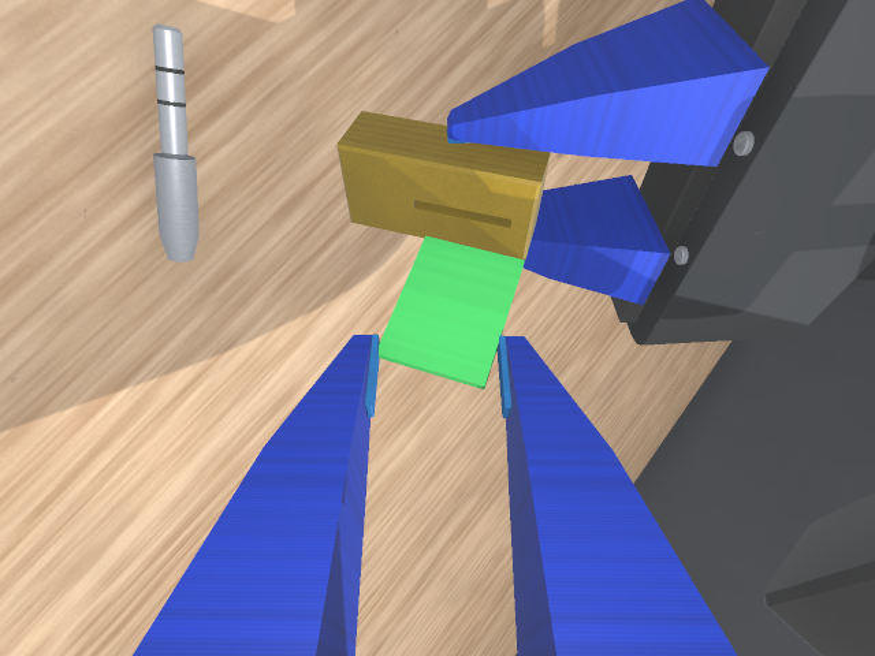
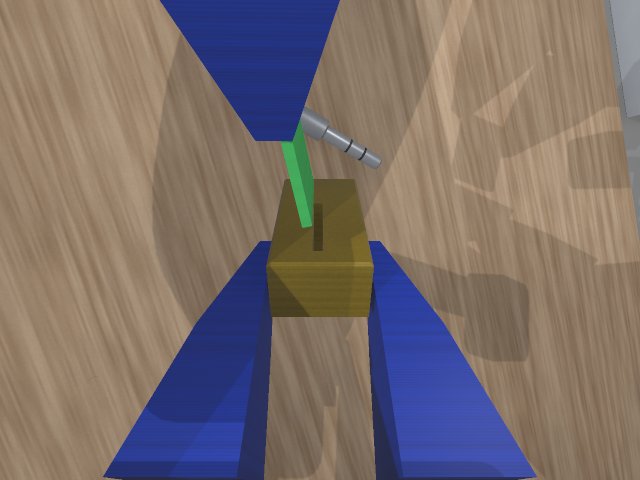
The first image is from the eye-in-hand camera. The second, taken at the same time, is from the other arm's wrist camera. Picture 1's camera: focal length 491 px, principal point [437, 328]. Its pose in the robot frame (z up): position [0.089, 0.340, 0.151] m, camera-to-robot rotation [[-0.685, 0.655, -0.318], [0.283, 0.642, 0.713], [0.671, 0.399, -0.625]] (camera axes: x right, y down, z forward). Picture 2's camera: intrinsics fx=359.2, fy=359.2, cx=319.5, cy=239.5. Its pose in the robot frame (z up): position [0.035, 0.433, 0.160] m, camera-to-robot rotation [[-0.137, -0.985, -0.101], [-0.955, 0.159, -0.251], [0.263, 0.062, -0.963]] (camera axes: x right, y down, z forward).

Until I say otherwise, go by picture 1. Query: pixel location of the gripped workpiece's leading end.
[474, 249]

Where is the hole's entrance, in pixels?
[461, 213]

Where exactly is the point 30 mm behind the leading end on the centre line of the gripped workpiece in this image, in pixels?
[432, 363]

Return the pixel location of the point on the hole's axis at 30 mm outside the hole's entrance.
[423, 304]

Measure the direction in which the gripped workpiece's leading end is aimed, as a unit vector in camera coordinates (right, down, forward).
[0.32, -0.86, 0.40]

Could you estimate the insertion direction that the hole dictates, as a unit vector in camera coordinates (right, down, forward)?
[0.30, -0.77, 0.57]

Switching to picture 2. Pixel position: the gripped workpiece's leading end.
[309, 203]

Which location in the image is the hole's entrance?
[318, 224]

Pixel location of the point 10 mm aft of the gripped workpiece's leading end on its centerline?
[299, 162]

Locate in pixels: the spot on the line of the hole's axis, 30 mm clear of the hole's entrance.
[317, 104]

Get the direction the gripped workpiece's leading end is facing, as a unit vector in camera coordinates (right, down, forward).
[0.19, 0.85, 0.49]

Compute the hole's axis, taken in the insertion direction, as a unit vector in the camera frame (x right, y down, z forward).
[0.00, 0.84, 0.53]

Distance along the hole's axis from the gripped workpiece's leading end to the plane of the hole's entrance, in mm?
9.0 mm

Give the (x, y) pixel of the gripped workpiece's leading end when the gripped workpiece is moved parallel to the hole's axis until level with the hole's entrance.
[309, 236]

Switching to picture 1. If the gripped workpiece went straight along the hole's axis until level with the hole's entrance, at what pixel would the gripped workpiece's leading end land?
[483, 224]

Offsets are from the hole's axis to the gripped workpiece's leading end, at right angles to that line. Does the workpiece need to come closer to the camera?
Yes.

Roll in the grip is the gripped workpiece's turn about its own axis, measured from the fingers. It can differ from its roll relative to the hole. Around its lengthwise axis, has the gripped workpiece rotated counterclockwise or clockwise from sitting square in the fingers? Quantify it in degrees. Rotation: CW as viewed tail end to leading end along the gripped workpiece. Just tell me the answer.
counterclockwise, 4°

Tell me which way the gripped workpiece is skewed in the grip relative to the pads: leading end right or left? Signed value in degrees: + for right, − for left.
18

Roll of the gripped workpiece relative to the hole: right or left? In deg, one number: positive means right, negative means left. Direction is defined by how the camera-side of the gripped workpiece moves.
0

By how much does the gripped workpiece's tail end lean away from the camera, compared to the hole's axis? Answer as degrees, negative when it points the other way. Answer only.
11

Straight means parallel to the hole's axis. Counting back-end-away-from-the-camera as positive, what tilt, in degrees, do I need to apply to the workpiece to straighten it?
-11 degrees

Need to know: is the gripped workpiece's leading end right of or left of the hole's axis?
right

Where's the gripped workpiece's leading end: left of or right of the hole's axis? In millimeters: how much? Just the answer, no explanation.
right, 5.9 mm

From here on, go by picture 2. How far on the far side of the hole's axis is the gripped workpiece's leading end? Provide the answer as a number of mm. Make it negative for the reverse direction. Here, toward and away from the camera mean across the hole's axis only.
-5.6

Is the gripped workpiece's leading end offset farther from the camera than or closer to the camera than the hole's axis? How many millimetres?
closer, 5.6 mm
